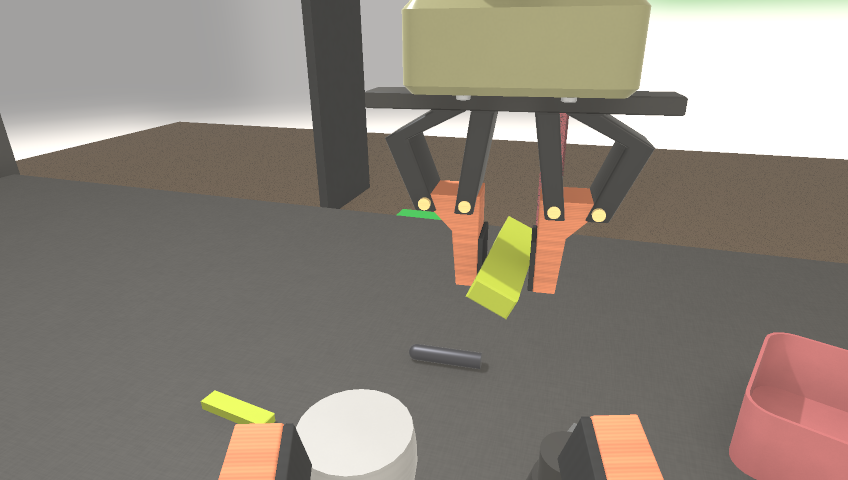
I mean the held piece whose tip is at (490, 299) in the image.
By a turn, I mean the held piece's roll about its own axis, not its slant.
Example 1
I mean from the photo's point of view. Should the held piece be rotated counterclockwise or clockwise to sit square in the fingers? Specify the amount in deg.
Counterclockwise, 25°

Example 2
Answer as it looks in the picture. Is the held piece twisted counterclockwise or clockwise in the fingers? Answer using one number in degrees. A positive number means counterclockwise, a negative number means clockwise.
-25
